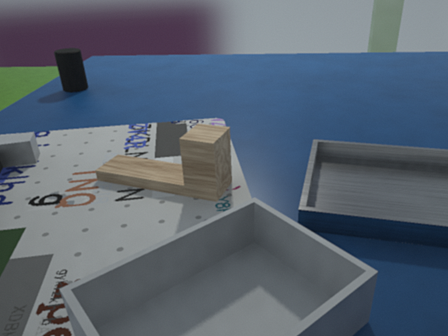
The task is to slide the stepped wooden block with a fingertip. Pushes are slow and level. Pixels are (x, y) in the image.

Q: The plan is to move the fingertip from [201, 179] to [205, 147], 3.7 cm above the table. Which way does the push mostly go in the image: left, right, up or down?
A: up

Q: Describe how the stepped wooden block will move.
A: It slides, and turns counterclockwise by about 20° (seen from above).
